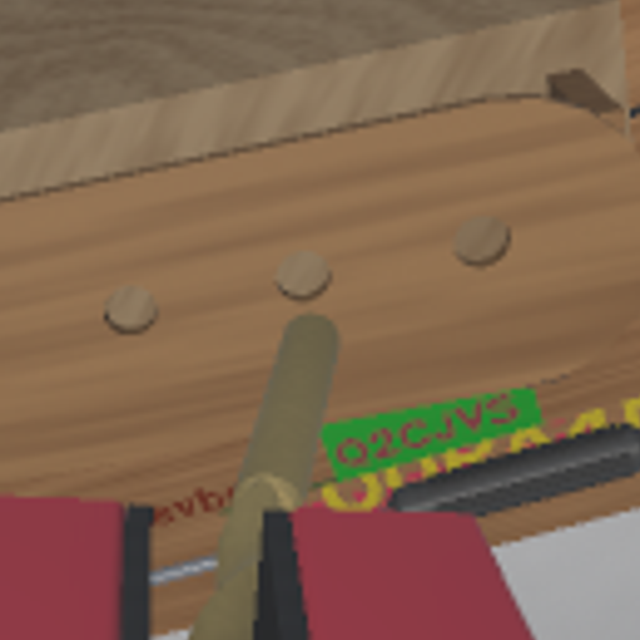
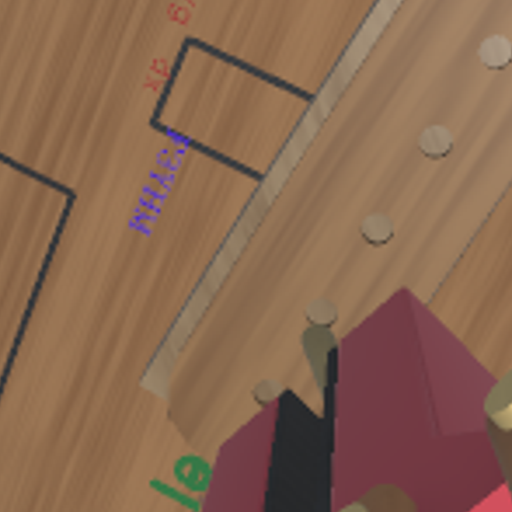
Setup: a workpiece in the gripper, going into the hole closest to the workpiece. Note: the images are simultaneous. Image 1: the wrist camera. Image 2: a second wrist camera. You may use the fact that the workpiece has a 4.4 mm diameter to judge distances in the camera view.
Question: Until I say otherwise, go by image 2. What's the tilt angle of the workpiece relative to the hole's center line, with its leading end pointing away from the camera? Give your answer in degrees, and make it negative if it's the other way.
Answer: 8
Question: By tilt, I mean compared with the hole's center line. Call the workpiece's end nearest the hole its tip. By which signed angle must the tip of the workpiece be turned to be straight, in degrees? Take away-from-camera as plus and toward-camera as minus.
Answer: -8°
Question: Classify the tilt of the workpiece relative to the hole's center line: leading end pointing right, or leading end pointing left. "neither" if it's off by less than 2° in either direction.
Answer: Left
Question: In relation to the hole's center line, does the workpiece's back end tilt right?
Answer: Yes
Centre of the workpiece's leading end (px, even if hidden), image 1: [312, 337]
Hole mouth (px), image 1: [303, 276]
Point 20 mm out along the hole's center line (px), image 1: [328, 382]
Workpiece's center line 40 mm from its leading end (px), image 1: [233, 630]
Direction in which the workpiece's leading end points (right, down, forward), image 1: [0.23, -0.40, 0.89]
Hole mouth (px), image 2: [321, 313]
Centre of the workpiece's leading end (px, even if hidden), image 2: [317, 338]
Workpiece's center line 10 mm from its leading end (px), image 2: [325, 358]
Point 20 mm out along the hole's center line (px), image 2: [315, 368]
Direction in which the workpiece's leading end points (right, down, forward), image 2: [-0.14, -0.28, 0.95]
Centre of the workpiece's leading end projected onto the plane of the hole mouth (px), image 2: [320, 309]
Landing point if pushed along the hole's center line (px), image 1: [299, 282]
